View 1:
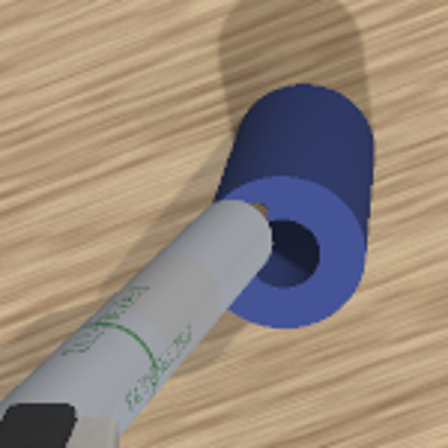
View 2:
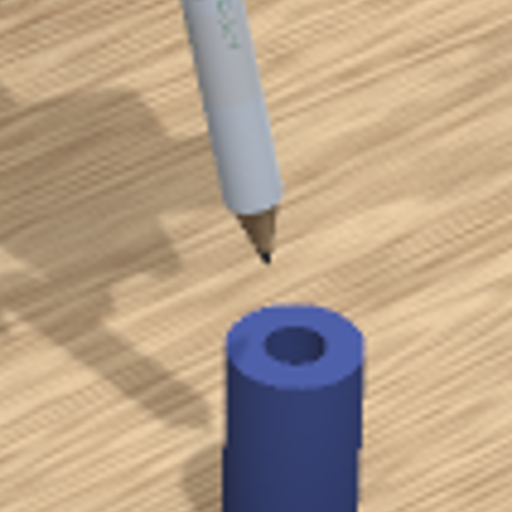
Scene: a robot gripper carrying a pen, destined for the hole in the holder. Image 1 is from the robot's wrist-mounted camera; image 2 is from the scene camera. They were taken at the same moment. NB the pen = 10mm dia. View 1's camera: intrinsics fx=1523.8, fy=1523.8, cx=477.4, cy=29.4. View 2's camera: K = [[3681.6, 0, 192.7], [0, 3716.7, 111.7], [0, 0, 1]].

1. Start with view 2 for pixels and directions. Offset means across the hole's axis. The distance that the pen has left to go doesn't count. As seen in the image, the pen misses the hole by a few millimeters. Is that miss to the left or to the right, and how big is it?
To the left, 5.1 mm
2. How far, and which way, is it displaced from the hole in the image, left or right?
5.1 mm left
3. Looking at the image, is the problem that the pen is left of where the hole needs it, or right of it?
It's left of it.
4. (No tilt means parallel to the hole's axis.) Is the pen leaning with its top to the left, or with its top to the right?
Top to the left
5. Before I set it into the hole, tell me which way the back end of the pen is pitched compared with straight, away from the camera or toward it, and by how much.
Away from the camera by 2°
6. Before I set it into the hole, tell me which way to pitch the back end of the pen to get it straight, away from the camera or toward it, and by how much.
Toward the camera by 2°
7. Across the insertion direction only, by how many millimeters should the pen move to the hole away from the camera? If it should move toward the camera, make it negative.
-9.9 mm
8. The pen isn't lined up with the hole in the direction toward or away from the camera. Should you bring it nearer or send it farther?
Nearer
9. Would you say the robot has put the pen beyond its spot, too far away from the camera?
Yes
